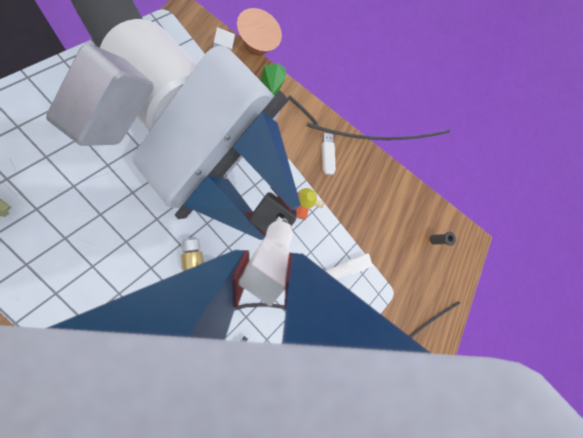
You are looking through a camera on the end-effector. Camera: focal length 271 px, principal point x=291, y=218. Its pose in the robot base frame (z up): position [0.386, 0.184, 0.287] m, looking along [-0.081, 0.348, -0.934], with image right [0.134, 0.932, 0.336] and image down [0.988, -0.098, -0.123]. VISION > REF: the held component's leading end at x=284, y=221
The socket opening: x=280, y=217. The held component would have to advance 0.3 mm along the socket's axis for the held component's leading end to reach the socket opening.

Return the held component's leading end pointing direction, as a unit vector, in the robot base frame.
[-0.31, 0.42, -0.85]
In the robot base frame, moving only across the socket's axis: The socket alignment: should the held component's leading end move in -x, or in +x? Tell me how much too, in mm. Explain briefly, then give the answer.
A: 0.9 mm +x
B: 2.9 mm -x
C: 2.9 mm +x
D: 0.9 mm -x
Move right ≈ -3.3 mm, along [0.41, 0.87, 0.26]
Move away from the camera ≈ -1.9 mm, along [0.84, -0.26, -0.48]
x: -3.3 × 0.41 + -1.9 × 0.84 = -2.9 mm
Final answer: B
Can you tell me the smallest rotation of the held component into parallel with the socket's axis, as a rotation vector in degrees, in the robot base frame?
[0, 2, 1]
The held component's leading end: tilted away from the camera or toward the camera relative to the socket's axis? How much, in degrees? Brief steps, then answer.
Leading end at x=284, y=221
50 mm back along its center line: x=275, y=245
If it were straight, that would be at x=276, y=249
The difference has a component of 3.4 px toward the camera
At about 1.79 px/mm, that's 3.4 / 1.79 = 1.9 mm
Its back end leans asin(1.9 / 50) = 2° that way, so its leading end points away from the camera
Final answer: 2 deg away
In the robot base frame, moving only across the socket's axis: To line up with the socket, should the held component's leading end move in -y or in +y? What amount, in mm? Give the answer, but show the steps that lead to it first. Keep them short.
Move right ≈ -3.3 mm, along [0.41, 0.87, 0.26]
Move away from the camera ≈ -1.9 mm, along [0.84, -0.26, -0.48]
y: -3.3 × 0.87 + -1.9 × -0.26 = -2.4 mm
Final answer: 2.4 mm -y
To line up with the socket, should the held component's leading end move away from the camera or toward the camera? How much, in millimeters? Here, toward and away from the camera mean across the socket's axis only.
1.9 mm toward
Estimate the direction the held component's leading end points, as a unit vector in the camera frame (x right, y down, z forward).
[0.06, -0.24, 0.97]
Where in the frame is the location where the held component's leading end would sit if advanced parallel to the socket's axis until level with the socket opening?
x=284, y=221
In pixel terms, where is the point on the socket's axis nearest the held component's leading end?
x=280, y=217
